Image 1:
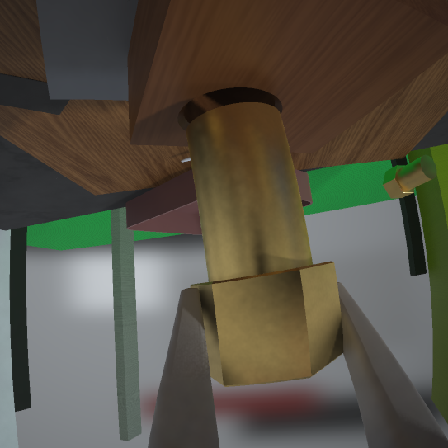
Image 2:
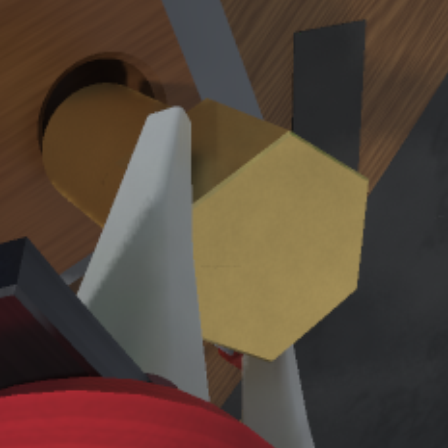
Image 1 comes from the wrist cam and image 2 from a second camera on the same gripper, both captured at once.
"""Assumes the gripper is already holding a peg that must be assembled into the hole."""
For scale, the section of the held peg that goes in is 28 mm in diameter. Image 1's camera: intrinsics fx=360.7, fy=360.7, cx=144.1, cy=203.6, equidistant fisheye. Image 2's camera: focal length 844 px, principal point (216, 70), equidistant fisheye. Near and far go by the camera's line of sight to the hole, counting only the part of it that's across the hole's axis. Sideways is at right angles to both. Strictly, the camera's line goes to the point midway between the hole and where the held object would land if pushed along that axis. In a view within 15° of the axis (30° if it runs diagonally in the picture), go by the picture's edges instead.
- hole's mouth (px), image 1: (230, 116)
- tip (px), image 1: (233, 125)
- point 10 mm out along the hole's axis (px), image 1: (234, 145)
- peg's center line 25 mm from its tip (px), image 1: (250, 210)
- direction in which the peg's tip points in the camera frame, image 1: [-0.12, -0.97, 0.23]
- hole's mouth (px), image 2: (104, 121)
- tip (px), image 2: (102, 145)
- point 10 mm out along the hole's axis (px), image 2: (124, 135)
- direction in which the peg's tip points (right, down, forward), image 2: [-0.52, -0.18, 0.83]
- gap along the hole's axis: 5.7 mm
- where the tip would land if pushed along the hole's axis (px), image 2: (91, 137)
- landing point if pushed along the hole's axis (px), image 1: (231, 108)
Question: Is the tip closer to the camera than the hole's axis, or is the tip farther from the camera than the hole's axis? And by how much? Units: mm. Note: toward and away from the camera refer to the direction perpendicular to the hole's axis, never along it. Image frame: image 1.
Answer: 4.6 mm closer
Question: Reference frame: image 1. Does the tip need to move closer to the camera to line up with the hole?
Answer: no
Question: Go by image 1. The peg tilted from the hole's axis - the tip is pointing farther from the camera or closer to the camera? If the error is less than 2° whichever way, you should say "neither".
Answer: closer
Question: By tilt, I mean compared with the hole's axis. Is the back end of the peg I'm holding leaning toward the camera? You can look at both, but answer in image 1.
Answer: No.
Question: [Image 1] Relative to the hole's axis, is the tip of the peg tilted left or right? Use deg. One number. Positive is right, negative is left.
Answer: -3.8
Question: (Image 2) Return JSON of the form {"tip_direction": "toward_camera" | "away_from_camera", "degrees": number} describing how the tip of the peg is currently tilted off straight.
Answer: {"tip_direction": "away_from_camera", "degrees": 3.8}
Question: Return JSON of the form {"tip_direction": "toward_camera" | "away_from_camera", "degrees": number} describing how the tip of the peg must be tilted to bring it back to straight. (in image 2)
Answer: {"tip_direction": "toward_camera", "degrees": 3.8}
